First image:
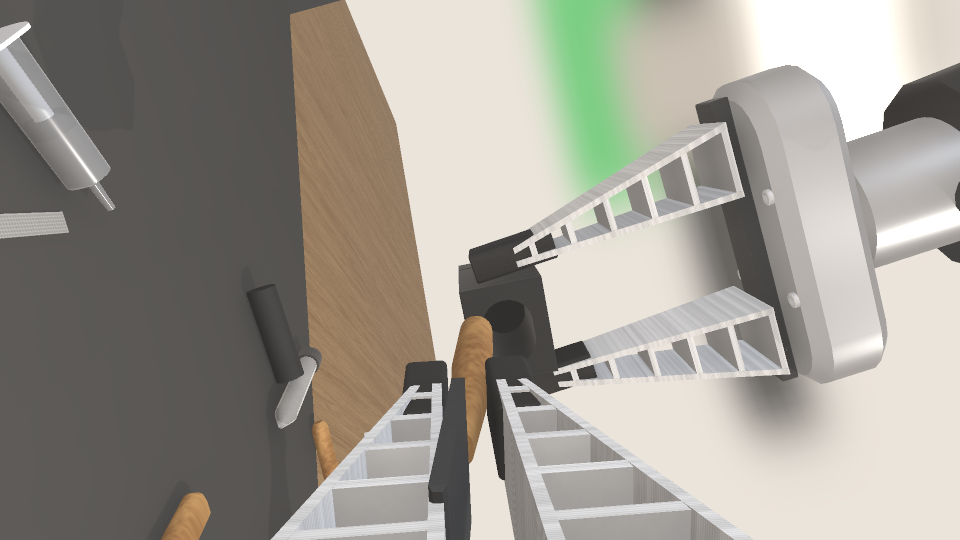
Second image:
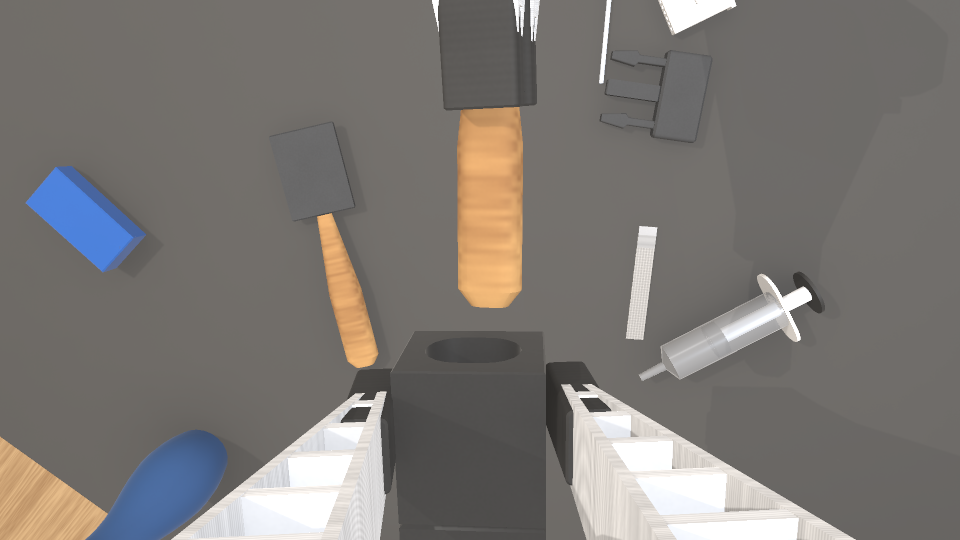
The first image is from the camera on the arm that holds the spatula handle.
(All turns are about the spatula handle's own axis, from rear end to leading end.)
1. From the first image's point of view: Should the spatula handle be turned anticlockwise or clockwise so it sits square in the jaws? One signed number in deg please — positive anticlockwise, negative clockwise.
0
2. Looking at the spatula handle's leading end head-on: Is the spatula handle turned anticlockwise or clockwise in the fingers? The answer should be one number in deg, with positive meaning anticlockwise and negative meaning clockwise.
0
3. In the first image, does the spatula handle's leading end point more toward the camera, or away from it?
Away
